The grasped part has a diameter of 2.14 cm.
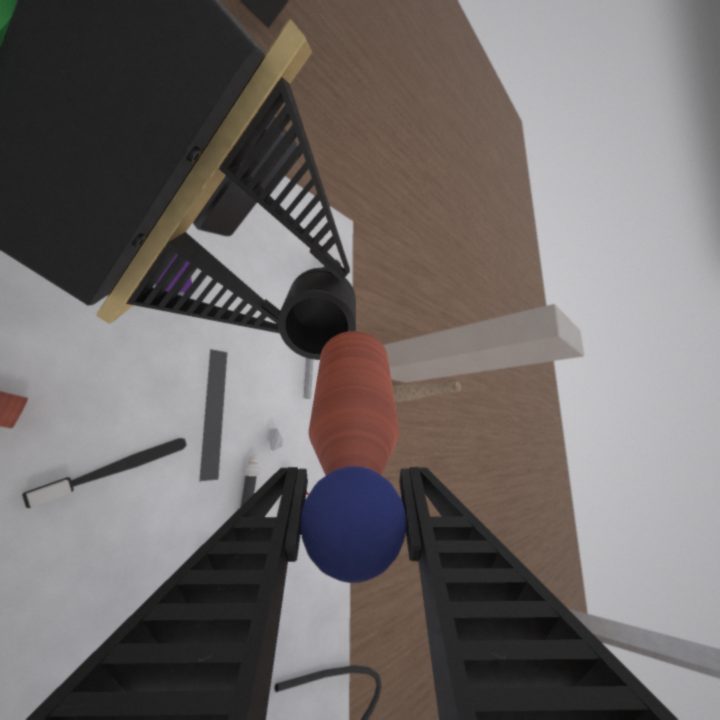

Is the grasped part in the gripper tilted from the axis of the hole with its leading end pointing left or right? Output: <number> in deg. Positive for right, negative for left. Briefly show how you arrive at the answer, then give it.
Leading end at (354, 360)
50 mm back along its center line: (353, 495)
If it were straight, that would be at (353, 495)
The difference has a component of 0.0 px right
At about 5.08 px/mm, that's 0.0 / 5.08 = 0.0 mm
Its tail end leans asin(0.0 / 50) = 0° that way
Answer: 0

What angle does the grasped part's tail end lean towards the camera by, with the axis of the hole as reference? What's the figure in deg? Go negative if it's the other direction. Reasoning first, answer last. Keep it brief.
If it were straight, the grasped part would be seen about 32° from end-on
It's seen about 32° from end-on
Its tail end leans 32 - 32 = 0°
Answer: 0

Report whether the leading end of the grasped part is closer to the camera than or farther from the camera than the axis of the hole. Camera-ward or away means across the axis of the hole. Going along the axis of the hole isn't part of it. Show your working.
Leading end at (354, 360), hole at (316, 327)
Gap along the axis ≈ 24.1 mm
Pushed straight in, it lands at (354, 326)
Its miss has a component of 4.9 px closer to the camera
Scale that way ≈ 2.4 px/mm
Offset = 4.9 / 2.4 = 2.0 mm
Answer: closer

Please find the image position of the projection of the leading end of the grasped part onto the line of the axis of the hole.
(310, 361)
